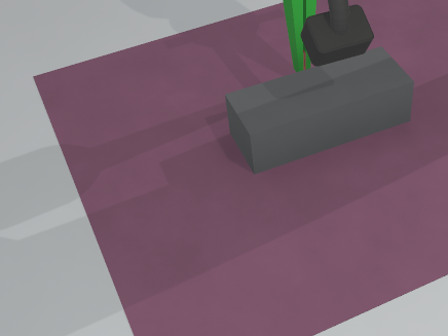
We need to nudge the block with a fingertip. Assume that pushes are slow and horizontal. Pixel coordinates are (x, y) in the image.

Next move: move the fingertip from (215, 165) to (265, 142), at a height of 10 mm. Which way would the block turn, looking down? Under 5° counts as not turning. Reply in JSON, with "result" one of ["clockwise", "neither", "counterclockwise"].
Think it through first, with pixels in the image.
In the image, it goes mostly right.
The center of mass is at (320, 108). Projected to the push's height, it's at (320, 117).
The push's line passes through the center of mass.
Pushing right, through the center of mass, slides it with almost no turn.
Answer: {"result": "neither"}
